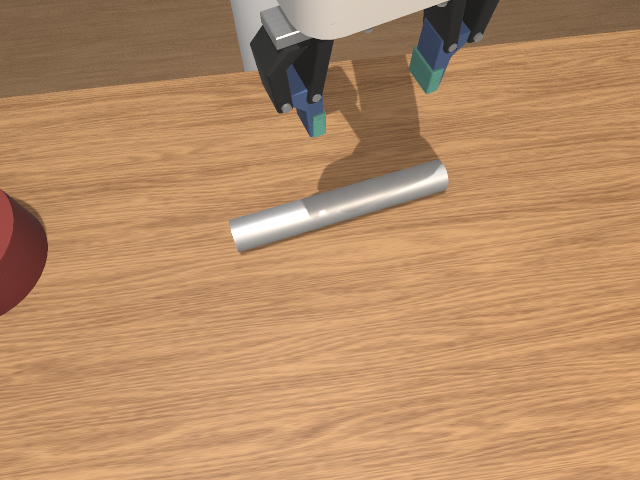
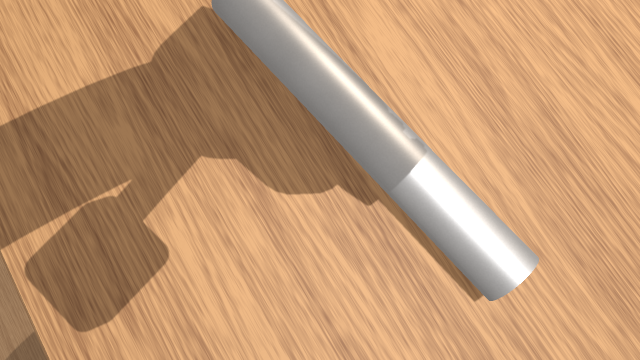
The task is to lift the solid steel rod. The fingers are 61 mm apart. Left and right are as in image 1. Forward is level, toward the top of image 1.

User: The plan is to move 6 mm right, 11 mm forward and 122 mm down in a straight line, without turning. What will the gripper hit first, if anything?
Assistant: Nothing
